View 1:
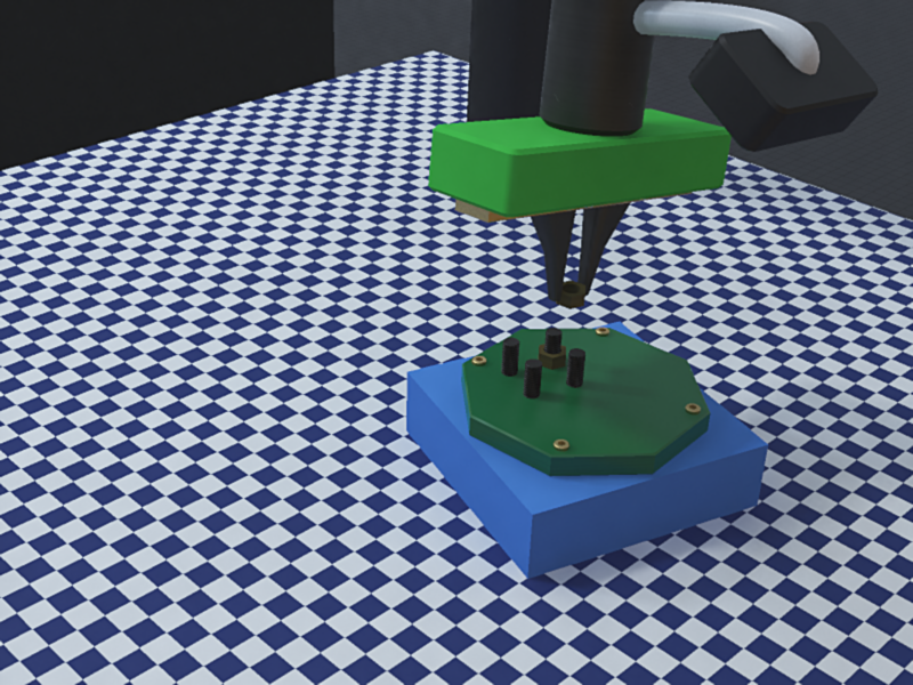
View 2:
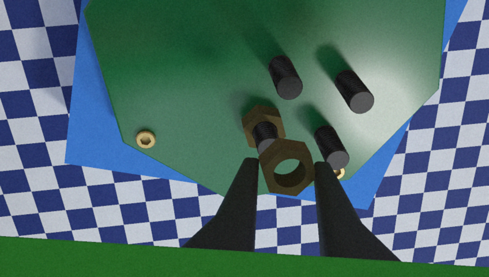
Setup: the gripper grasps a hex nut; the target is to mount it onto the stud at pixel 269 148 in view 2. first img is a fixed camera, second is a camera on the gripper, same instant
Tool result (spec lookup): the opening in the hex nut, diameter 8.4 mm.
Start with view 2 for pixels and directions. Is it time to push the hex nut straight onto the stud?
No. Tilt the hex nut's back end 3° to the left and 3° away from the viewer, pivoting on its leading end. Move the hex nut 3 mm to the left and 8 mm away from the viewer. Then slide it straight on.
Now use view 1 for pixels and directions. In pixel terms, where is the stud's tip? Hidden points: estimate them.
(554, 331)
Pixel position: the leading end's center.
(569, 301)
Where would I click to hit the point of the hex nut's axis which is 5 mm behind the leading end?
(570, 291)
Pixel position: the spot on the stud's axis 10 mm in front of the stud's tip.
(555, 312)
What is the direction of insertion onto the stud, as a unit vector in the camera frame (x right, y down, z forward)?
[-0.03, 0.86, 0.51]
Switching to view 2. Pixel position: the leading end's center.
(284, 160)
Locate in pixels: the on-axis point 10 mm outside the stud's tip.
(274, 166)
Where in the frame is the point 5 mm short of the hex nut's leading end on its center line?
(288, 169)
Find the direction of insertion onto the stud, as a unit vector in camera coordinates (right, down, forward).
[-0.10, -0.50, 0.86]
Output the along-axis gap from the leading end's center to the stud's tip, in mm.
20 mm
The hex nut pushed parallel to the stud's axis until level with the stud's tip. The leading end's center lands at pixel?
(272, 124)
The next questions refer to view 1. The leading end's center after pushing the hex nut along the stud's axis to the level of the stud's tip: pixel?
(566, 339)
